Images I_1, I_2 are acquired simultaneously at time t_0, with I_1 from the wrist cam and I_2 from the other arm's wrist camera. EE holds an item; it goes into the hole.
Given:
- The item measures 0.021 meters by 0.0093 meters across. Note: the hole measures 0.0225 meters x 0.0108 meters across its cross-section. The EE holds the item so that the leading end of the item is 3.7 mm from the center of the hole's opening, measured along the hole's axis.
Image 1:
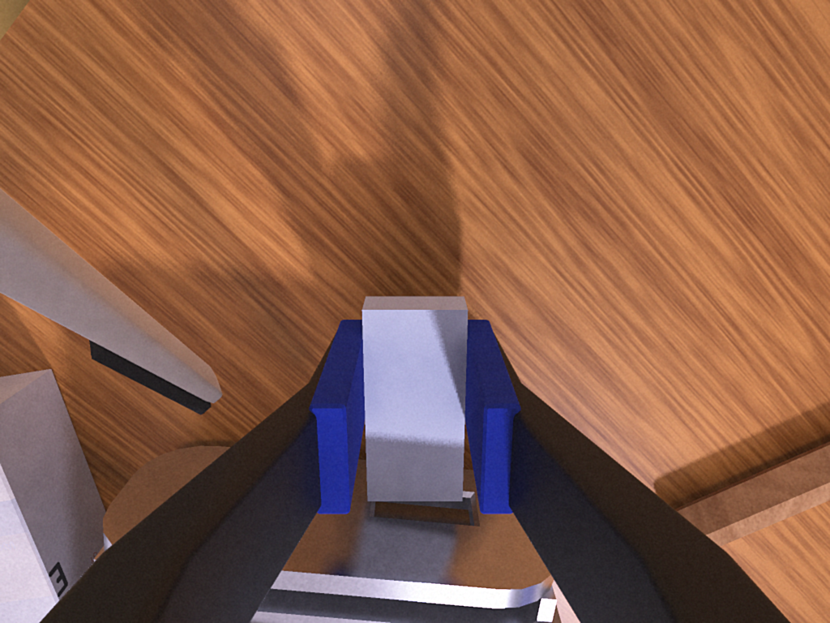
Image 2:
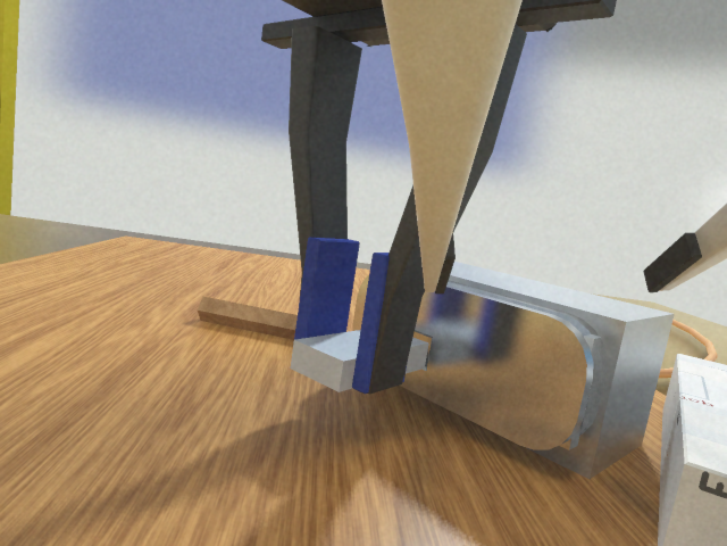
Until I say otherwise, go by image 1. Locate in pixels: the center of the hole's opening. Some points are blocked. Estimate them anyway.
[424, 503]
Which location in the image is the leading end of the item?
[415, 488]
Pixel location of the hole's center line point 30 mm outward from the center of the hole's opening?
[440, 385]
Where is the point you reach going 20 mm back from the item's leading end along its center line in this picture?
[415, 409]
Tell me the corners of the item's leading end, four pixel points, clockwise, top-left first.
[370, 477], [459, 477], [462, 501], [367, 501]
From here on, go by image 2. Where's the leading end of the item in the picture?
[402, 346]
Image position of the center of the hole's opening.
[404, 343]
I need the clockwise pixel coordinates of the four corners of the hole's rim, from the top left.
[385, 321], [430, 338], [424, 367], [380, 348]
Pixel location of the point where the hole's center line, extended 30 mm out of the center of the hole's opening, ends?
[344, 351]
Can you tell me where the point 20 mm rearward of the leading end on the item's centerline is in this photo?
[367, 354]
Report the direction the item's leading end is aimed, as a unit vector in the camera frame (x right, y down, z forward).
[0.64, -0.02, 0.77]
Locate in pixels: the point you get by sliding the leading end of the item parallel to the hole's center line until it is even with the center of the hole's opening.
[409, 345]
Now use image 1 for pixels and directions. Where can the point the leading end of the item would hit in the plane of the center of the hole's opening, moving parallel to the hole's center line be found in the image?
[413, 502]
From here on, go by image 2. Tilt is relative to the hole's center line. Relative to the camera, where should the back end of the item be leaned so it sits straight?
Away from the camera
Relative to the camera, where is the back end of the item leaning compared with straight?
Toward the camera
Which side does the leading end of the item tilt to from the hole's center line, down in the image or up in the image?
Up
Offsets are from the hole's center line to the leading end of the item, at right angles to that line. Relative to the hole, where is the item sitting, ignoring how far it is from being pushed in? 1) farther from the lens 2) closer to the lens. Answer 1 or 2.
2
